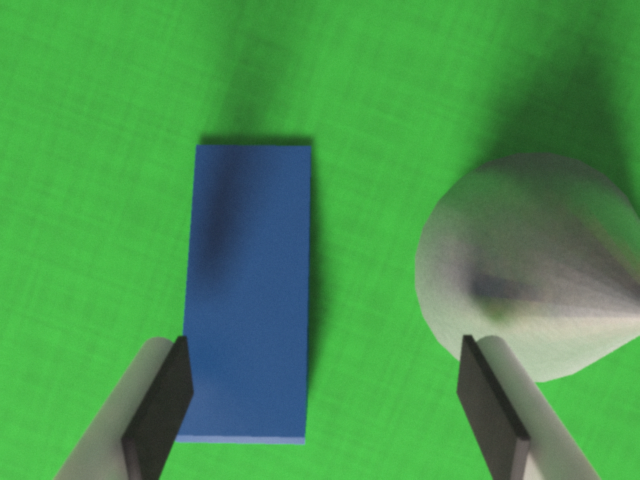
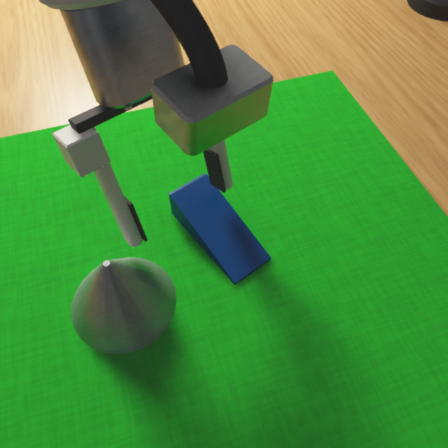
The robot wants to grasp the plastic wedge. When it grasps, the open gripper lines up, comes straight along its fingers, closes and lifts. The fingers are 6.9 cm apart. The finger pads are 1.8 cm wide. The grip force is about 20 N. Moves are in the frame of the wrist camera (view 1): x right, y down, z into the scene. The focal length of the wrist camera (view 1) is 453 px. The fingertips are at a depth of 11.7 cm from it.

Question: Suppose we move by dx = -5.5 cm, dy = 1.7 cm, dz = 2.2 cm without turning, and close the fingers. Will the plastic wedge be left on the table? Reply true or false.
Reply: true
